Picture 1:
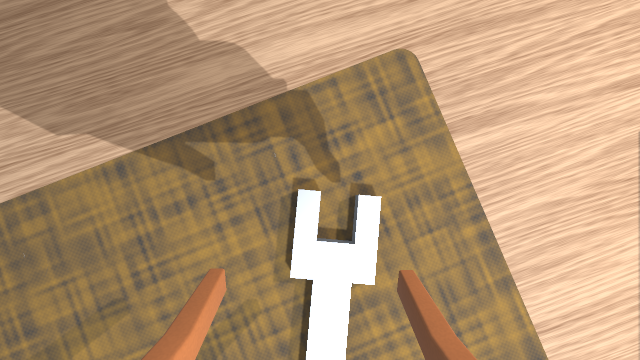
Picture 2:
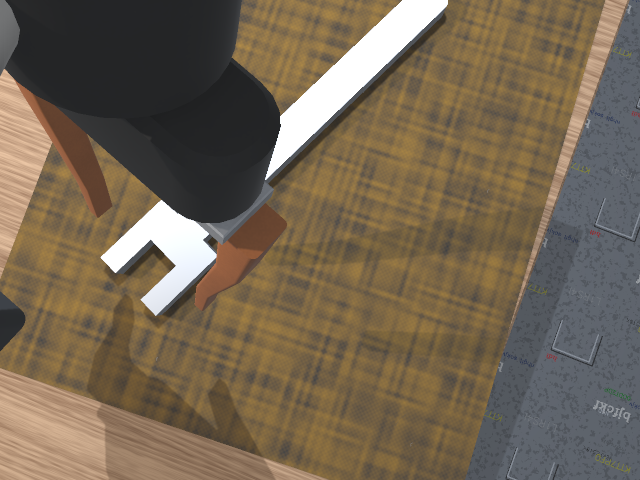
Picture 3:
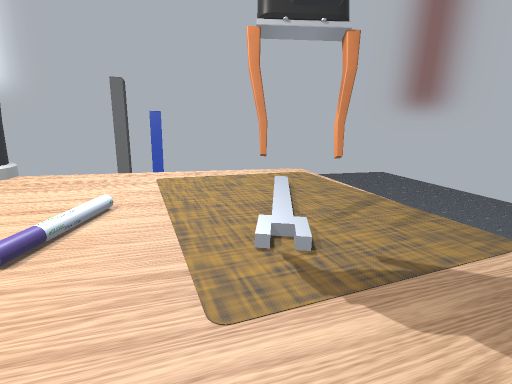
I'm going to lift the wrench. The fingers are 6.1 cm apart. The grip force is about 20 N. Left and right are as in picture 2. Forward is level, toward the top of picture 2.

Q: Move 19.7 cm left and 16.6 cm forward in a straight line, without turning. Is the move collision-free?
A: Yes.
